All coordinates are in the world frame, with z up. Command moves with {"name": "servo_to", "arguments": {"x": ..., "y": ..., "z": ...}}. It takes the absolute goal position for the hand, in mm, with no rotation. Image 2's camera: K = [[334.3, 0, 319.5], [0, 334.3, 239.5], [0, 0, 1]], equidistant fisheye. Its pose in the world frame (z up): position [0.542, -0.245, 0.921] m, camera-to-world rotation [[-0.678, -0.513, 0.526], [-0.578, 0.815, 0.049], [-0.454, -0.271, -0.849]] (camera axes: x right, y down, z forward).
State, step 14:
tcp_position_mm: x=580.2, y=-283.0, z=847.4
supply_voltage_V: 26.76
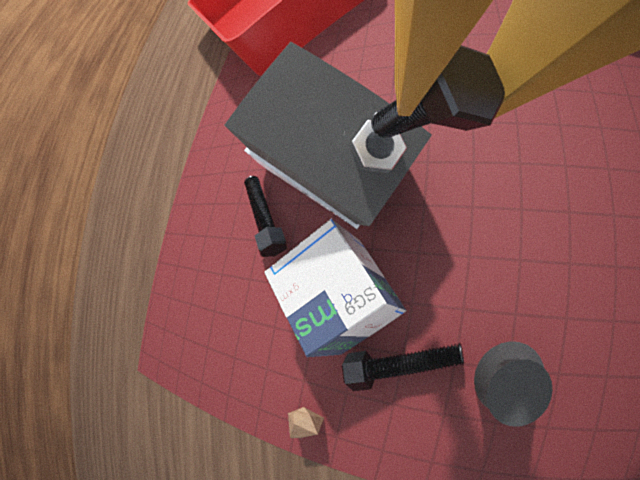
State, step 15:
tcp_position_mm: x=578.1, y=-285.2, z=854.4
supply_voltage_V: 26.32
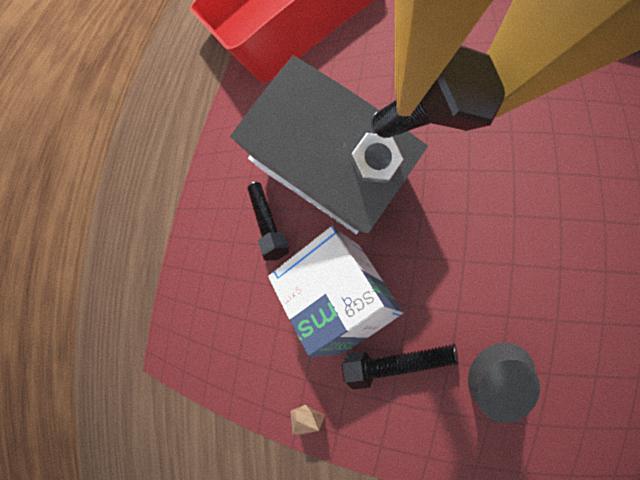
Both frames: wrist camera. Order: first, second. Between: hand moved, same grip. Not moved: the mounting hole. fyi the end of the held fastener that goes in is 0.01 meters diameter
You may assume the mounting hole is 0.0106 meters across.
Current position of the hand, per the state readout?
x=578.1, y=-285.2, z=854.4
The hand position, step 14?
x=580.2, y=-283.0, z=847.4
